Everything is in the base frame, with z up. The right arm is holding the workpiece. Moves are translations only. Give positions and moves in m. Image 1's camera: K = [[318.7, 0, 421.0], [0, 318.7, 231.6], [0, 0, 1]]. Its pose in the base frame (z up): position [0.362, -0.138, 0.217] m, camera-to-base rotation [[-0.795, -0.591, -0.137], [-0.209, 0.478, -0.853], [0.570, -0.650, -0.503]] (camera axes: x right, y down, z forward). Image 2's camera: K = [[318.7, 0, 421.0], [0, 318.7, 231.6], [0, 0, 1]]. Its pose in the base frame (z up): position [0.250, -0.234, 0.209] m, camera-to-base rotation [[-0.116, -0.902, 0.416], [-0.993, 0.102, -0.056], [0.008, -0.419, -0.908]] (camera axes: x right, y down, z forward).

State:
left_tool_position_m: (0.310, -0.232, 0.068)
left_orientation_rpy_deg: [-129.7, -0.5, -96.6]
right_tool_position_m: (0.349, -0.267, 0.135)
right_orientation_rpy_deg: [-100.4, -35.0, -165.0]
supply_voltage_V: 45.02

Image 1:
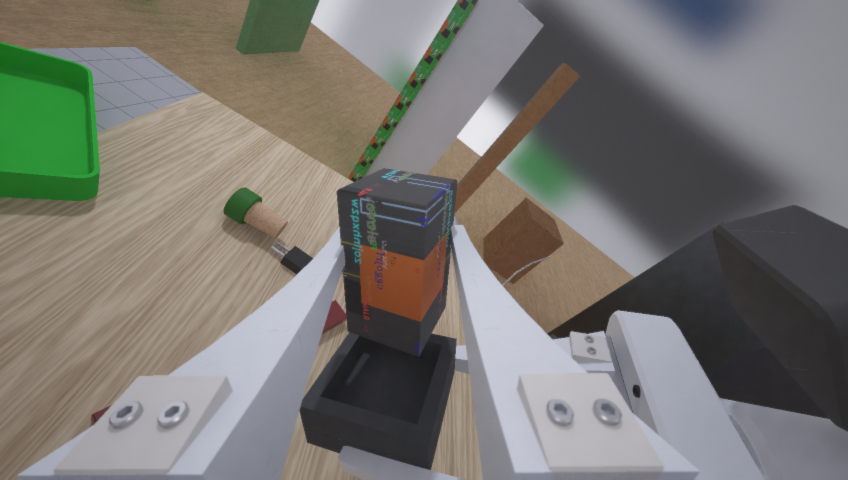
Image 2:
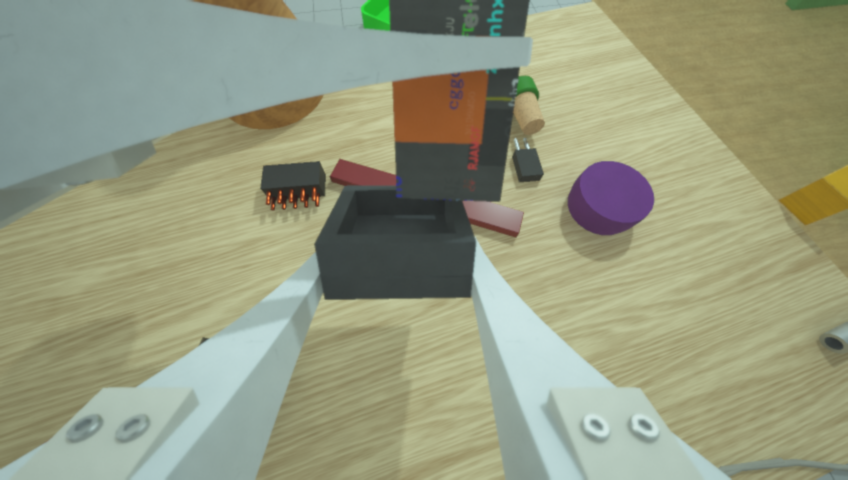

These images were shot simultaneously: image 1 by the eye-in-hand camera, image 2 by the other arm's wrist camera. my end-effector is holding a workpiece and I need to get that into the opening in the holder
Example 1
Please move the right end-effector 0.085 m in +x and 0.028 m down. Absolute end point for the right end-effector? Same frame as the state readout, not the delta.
(0.434, -0.267, 0.107)
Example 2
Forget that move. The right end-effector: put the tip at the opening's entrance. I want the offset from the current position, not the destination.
(-0.006, 0.021, -0.009)
